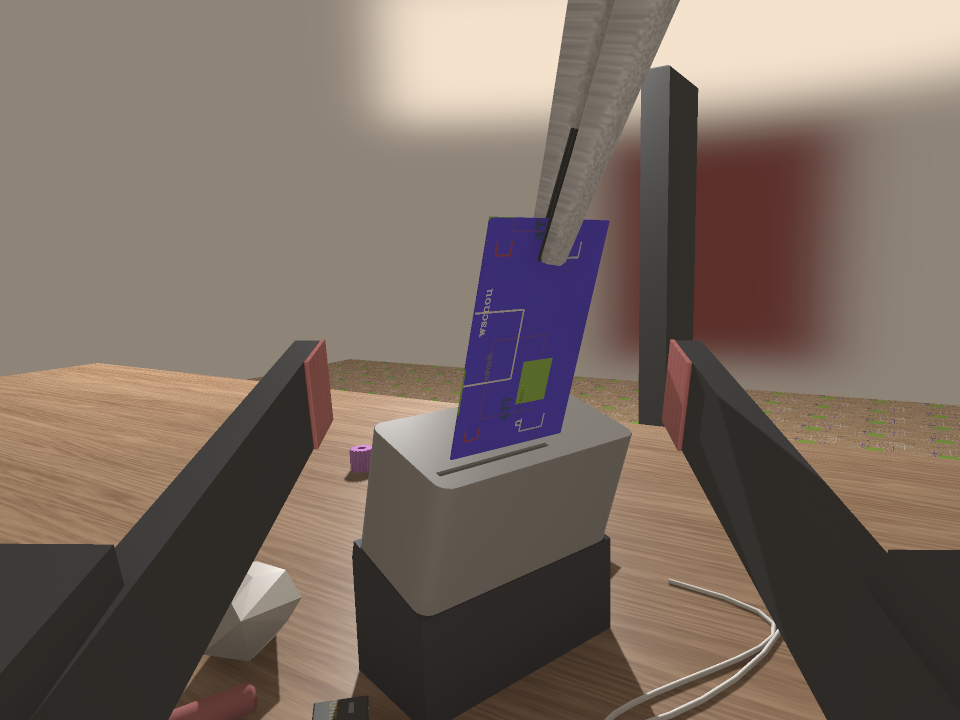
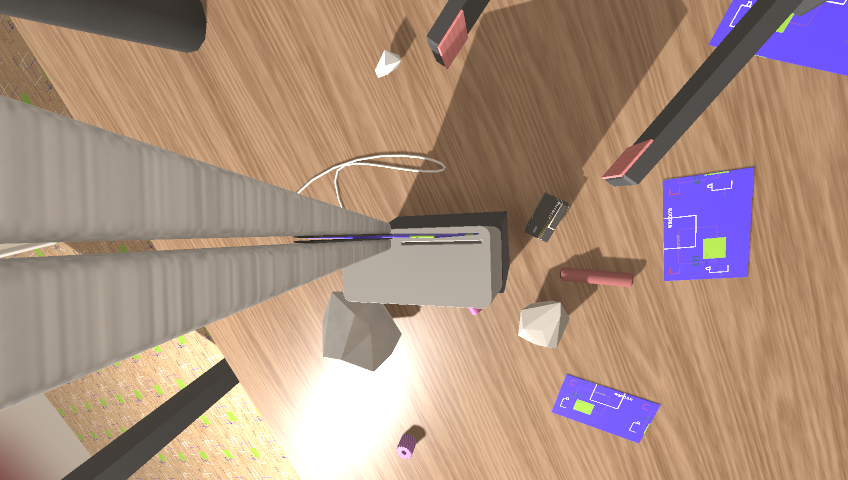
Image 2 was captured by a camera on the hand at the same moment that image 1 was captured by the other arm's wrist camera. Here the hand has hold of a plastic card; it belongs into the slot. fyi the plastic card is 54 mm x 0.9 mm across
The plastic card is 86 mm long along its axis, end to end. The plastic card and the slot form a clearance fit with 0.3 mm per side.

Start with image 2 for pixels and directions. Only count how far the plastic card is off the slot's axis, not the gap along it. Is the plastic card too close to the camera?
Yes.
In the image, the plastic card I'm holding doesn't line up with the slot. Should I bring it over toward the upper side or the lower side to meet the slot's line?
lower
